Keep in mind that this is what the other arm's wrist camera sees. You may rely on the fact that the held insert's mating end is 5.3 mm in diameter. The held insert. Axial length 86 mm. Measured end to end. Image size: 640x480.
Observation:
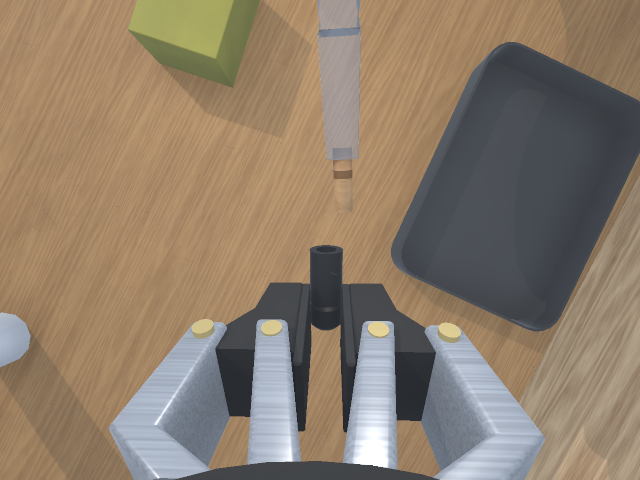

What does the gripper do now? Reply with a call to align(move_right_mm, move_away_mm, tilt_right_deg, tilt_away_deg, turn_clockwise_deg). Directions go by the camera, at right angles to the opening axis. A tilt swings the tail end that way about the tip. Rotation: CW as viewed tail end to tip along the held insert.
align(-4.9, -4.0, 3, 5, 0)
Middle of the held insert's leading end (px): [343, 211]
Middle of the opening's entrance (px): [326, 249]
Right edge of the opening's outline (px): [336, 249]
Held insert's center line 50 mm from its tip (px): [338, 8]
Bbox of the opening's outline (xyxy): [315, 246, 336, 252]
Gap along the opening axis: 10 mm
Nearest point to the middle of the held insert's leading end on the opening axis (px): [326, 213]
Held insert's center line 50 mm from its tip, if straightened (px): [347, 15]
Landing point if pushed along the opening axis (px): [343, 245]
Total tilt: 6°
